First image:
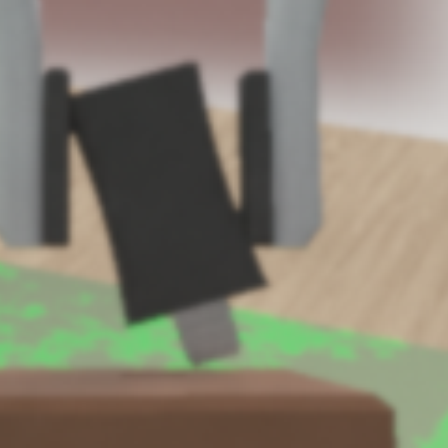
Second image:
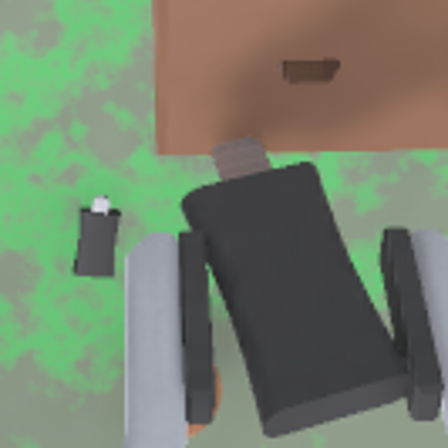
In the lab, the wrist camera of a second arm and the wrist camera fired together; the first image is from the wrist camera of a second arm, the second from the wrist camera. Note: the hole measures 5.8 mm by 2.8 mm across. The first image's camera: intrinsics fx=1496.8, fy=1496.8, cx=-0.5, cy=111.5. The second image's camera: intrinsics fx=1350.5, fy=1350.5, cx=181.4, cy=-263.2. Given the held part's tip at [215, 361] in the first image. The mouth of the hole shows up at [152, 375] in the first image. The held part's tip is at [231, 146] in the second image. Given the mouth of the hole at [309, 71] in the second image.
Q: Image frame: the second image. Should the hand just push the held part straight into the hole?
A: Not yet. Tilt the held part's rear end 14 degrees left and 9 degrees toward the camera, pivoting on its tip. Shift the held part 0.81 cm right and 0.75 cm toward the camera. Then slide it straight in.
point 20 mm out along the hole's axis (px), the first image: [149, 134]
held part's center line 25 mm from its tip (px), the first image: [132, 95]
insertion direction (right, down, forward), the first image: [0.00, 0.99, -0.10]
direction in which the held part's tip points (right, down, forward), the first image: [0.27, 0.94, -0.19]
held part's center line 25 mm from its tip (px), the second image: [334, 390]
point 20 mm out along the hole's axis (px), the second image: [339, 246]
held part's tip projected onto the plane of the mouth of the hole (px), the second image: [231, 141]
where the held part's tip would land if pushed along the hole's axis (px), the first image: [215, 368]
